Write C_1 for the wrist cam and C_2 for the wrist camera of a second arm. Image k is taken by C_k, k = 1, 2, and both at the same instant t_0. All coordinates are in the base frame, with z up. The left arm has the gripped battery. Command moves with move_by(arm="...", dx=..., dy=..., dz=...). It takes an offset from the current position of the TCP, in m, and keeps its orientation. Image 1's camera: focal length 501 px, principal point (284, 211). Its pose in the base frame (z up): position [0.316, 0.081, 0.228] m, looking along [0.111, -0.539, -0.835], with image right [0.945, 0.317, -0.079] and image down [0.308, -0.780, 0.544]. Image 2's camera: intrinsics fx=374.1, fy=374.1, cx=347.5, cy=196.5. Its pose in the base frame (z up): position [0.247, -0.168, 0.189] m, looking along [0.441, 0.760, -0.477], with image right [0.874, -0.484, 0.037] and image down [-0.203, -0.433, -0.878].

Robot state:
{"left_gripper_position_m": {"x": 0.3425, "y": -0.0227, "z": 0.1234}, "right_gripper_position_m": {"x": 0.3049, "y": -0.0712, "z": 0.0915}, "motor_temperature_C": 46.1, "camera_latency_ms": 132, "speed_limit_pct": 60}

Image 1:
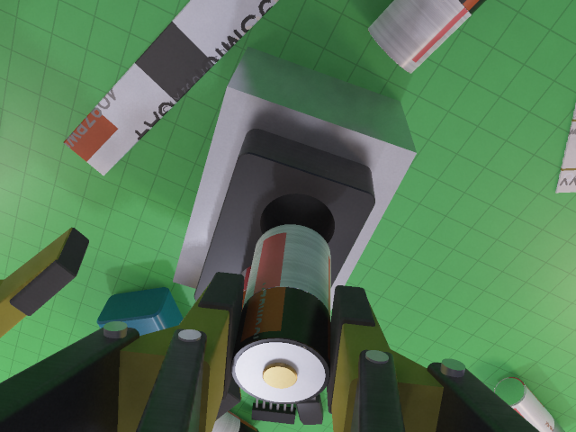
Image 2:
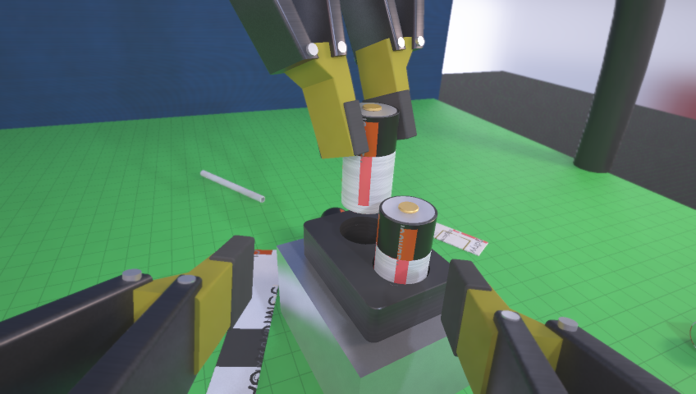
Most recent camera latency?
132 ms
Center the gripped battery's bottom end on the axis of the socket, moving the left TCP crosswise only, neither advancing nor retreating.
move_by(arm="left", dx=0.0006, dy=0.0001, dz=0.0000)
